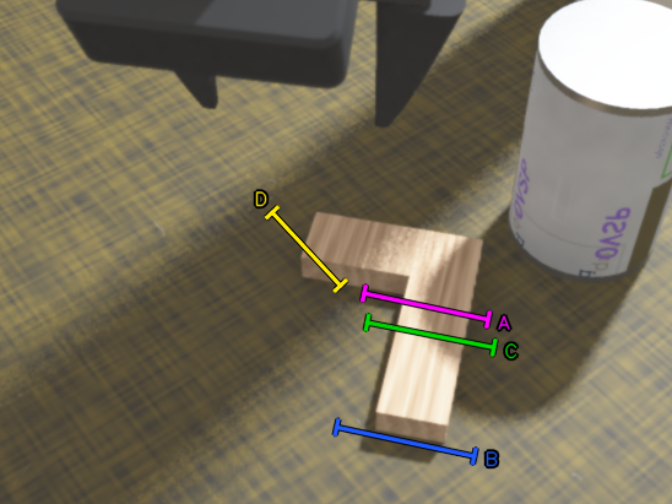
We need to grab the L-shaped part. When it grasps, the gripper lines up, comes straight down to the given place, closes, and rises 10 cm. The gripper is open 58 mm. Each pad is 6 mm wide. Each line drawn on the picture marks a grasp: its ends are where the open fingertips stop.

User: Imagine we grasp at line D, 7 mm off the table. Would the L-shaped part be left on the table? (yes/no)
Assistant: yes
